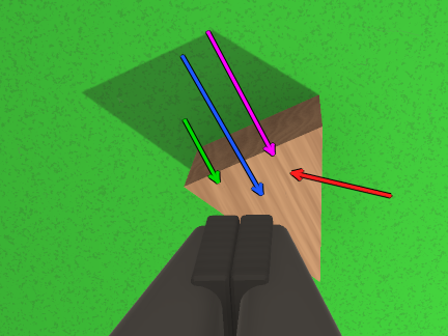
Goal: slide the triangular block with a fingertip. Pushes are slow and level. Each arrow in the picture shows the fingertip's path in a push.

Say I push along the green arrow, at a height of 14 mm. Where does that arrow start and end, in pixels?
From [184, 120] to [217, 181]

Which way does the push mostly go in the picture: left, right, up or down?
down

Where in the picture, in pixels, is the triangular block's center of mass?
[277, 179]

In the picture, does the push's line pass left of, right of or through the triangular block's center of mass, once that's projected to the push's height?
Left of it

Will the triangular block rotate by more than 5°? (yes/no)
yes
